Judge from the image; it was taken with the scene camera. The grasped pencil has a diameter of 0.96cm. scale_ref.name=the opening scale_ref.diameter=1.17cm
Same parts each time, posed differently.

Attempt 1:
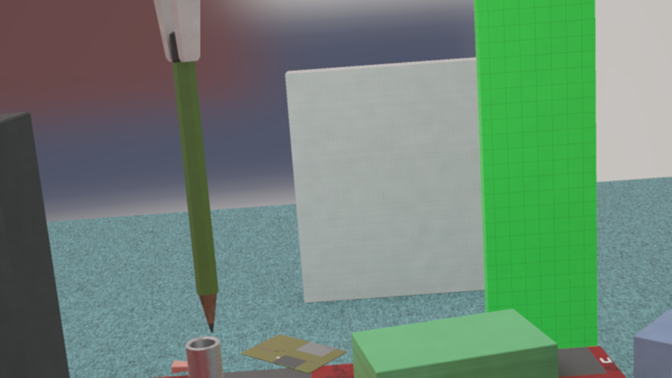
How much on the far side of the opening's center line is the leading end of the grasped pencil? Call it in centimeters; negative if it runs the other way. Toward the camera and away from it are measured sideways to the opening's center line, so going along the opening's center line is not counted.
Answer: -1.0
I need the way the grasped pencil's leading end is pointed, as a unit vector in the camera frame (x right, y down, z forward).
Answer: [0.09, 0.99, 0.08]
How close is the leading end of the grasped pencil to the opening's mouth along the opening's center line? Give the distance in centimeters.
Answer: 0.8 cm

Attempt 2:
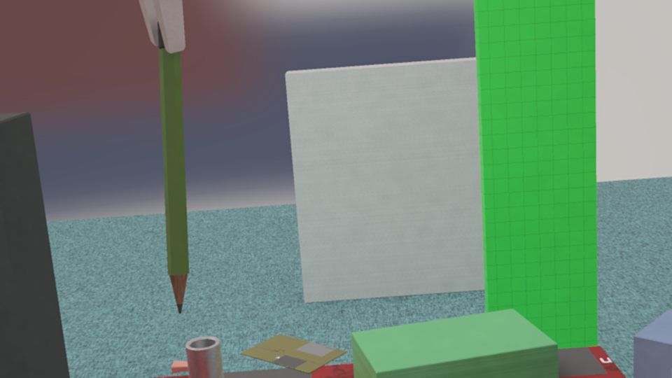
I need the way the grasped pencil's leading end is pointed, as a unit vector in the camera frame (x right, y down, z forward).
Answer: [0.04, 1.00, 0.02]
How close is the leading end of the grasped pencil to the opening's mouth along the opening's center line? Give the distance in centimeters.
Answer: 1.5 cm

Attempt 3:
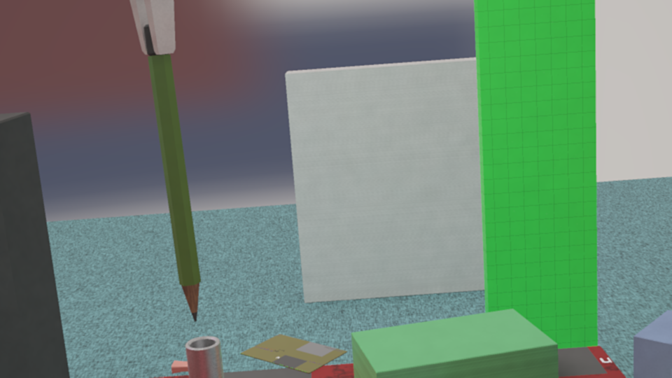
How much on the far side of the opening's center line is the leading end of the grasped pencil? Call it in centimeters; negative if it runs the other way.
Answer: -0.1
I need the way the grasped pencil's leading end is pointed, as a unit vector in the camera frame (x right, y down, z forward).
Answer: [0.10, 0.98, 0.16]
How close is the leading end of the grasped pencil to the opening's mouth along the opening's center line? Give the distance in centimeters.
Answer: 1.1 cm

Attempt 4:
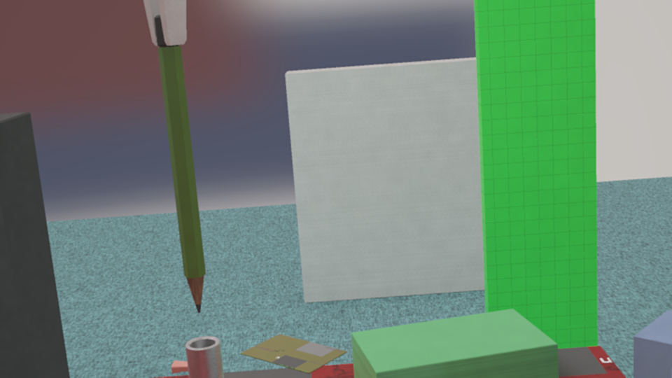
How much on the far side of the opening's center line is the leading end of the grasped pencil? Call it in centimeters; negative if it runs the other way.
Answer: 0.0
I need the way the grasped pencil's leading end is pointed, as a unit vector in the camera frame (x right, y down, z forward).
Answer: [0.07, 0.98, 0.21]
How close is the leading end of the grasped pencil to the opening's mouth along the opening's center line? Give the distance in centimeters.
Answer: 1.4 cm

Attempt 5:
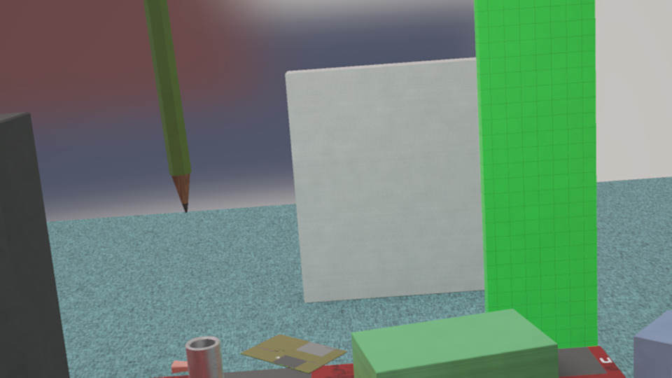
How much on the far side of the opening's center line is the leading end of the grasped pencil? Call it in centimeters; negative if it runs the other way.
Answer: 0.2
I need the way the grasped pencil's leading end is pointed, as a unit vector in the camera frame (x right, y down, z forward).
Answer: [0.10, 0.97, 0.23]
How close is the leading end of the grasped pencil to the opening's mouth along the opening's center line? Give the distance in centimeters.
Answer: 6.0 cm

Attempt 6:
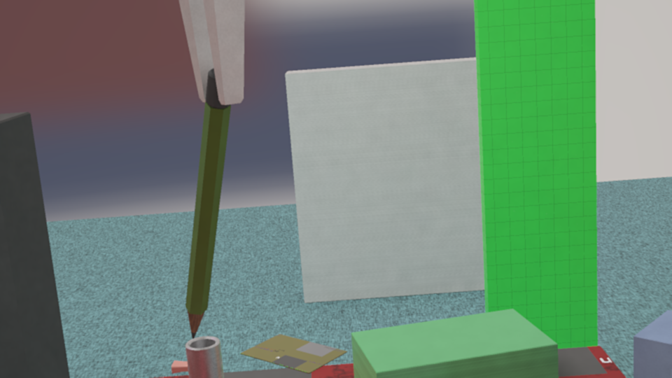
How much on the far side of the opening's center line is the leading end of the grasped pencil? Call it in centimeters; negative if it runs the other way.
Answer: -0.3
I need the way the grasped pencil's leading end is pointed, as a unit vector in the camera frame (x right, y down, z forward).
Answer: [-0.17, 0.83, 0.53]
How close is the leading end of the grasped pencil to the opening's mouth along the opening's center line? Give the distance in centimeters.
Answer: 0.4 cm

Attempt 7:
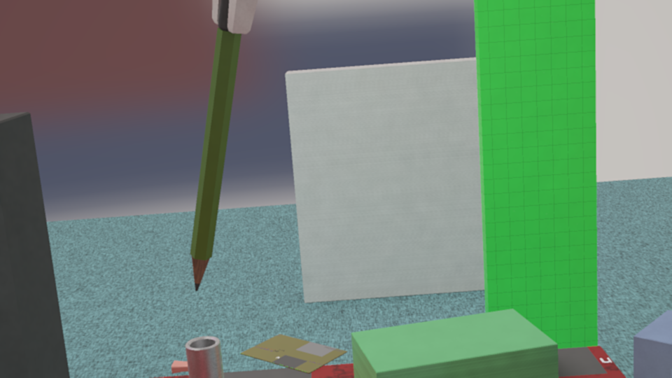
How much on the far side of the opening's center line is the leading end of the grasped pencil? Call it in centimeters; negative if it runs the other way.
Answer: 0.0
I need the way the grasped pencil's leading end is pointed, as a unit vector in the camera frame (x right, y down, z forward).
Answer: [-0.17, 0.92, 0.36]
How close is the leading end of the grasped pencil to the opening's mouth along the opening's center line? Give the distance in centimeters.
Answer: 2.4 cm

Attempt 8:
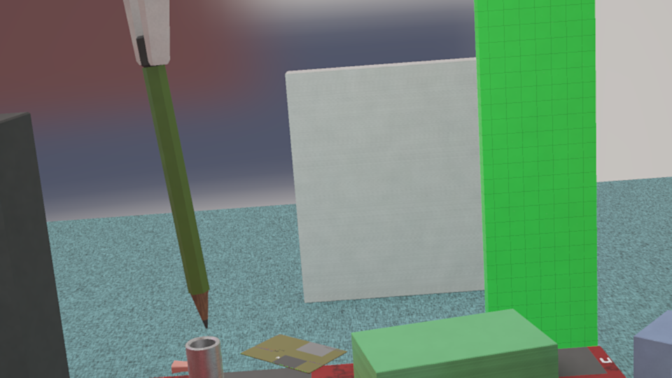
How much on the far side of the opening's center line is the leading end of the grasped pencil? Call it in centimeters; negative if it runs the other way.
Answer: -0.2
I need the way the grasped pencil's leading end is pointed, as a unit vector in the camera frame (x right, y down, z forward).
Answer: [0.16, 0.97, 0.21]
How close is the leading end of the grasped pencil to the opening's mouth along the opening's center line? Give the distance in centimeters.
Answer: 0.7 cm
